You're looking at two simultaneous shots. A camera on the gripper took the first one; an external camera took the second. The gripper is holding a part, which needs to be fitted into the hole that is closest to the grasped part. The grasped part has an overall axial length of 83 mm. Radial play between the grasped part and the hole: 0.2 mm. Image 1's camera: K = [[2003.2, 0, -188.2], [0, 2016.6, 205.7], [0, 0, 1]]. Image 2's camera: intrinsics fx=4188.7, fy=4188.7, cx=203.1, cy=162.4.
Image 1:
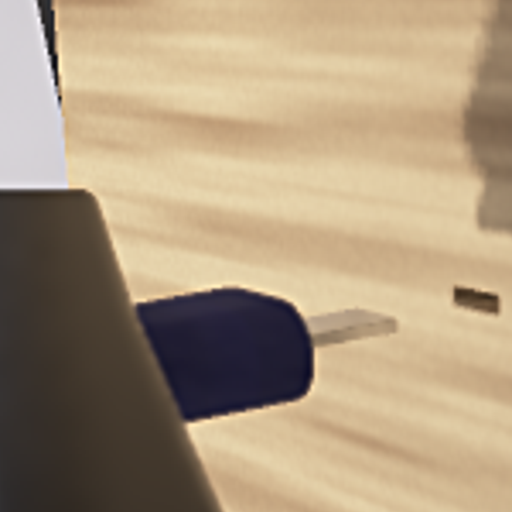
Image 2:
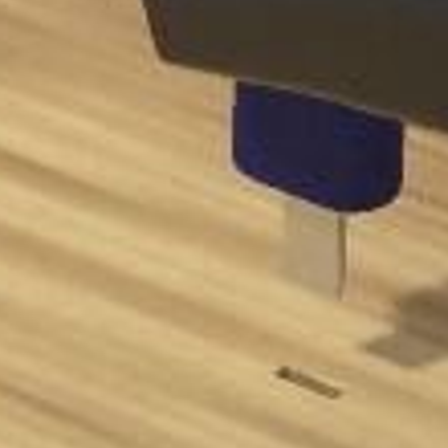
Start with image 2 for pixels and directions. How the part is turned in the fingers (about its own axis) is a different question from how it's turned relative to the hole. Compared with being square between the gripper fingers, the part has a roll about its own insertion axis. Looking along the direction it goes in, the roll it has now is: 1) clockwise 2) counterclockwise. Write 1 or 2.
2
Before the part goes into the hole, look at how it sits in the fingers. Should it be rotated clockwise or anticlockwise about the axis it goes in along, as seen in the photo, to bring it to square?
It should be rotated clockwise.
